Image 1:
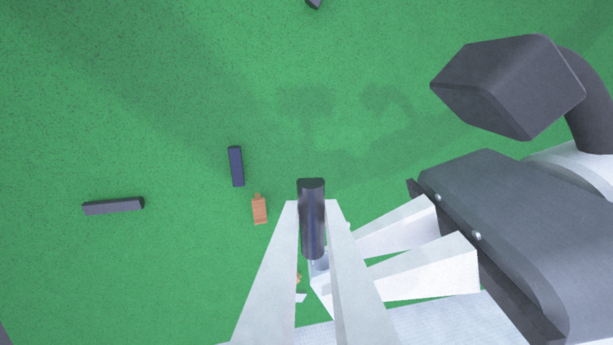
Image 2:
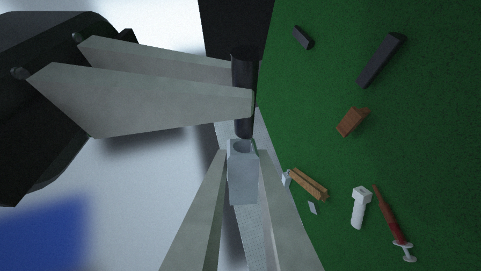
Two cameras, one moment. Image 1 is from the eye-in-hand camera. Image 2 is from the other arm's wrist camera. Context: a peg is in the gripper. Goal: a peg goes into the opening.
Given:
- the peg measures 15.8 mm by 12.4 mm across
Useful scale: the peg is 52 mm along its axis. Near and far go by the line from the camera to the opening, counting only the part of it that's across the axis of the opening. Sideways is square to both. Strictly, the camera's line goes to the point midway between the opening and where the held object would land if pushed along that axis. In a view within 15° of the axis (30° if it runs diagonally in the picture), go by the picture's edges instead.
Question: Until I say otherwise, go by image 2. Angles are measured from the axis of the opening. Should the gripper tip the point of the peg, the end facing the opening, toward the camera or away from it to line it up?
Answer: Toward the camera
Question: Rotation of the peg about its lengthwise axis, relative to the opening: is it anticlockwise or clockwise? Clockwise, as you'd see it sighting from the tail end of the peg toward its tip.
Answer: clockwise
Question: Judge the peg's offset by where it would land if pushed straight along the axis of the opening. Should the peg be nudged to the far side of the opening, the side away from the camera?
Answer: No
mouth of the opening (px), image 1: (324, 259)
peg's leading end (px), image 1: (312, 250)
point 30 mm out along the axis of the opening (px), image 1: (306, 228)
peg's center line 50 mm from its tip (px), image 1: (310, 185)
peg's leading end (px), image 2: (245, 130)
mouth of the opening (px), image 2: (244, 145)
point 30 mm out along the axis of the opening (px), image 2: (244, 104)
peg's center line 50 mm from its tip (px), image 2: (248, 57)
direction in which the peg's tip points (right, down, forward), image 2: [0.00, 0.62, 0.78]
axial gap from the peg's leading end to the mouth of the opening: 10.3 mm
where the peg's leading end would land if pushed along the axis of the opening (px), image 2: (245, 142)
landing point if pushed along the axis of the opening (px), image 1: (318, 260)
